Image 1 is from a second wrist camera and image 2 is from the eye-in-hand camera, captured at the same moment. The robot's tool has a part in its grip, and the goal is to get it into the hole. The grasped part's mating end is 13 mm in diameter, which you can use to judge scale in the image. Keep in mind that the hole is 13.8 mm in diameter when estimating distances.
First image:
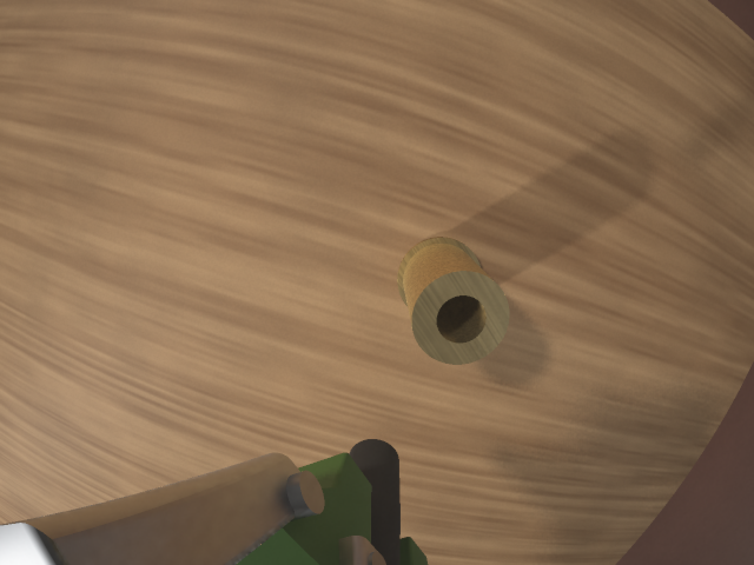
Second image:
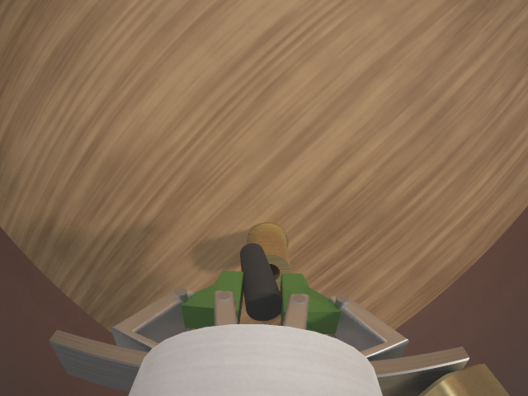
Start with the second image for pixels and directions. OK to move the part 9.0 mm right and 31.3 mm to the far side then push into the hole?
No. Tilt the part's tail end 8 degrees left, pivoting on its tip. Then make that move, and push it straight in.

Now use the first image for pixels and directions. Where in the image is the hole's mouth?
(461, 319)

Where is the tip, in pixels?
(373, 460)

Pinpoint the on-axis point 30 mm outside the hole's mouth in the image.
(488, 371)

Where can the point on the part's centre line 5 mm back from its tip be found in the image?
(371, 472)

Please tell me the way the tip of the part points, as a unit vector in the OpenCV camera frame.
[0.08, -0.14, 0.99]

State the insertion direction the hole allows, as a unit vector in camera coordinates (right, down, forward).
[0.00, -0.27, 0.96]

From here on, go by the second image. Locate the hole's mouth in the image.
(268, 273)

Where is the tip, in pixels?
(252, 253)

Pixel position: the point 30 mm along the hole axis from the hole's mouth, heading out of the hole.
(270, 304)

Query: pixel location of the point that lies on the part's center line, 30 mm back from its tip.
(261, 291)

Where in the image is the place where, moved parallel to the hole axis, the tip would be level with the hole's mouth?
(253, 227)

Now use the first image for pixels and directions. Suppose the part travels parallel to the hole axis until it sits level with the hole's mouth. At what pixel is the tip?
(374, 393)
